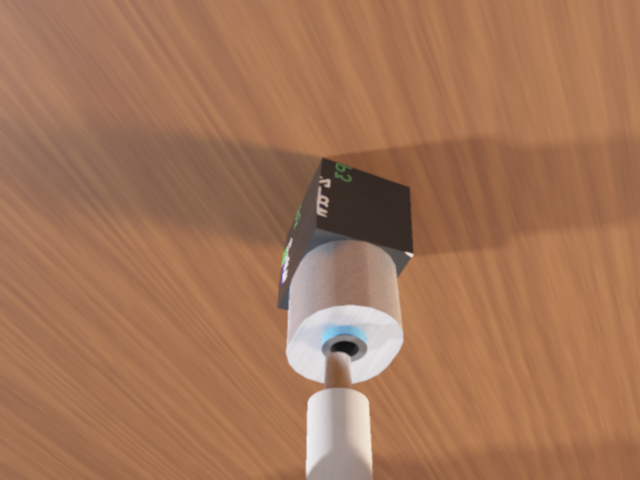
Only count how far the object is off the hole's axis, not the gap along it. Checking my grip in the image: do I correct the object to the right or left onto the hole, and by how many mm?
Right, 1.5 mm
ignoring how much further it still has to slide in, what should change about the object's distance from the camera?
make it farther
